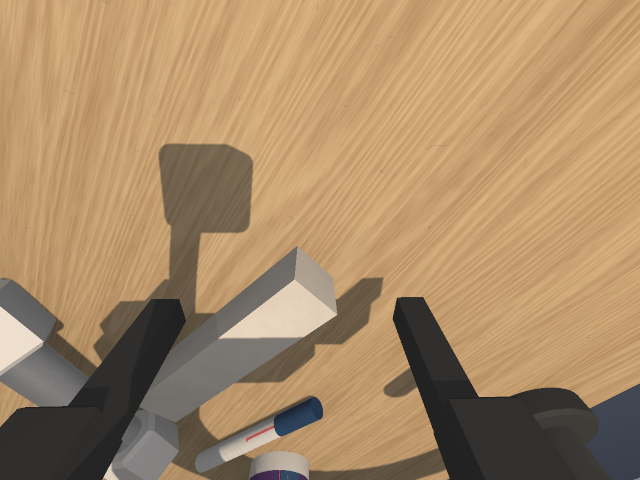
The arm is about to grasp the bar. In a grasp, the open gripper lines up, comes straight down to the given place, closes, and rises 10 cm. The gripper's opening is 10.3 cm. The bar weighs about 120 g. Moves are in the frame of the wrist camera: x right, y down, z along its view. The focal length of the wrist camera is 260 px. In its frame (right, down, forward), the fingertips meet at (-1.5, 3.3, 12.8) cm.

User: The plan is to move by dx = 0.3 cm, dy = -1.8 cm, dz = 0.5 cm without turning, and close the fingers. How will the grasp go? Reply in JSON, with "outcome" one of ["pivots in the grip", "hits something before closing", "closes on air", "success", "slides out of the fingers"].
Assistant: {"outcome": "slides out of the fingers"}

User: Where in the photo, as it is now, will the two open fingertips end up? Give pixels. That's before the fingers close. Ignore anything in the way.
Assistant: (194, 269) and (397, 268)

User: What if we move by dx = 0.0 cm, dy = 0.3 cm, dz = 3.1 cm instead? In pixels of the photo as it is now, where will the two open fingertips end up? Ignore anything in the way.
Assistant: (210, 299) and (379, 298)

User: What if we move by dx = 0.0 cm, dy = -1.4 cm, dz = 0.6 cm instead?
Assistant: (189, 277) and (390, 276)

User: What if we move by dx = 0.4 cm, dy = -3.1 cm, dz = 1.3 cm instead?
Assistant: (203, 245) and (394, 244)
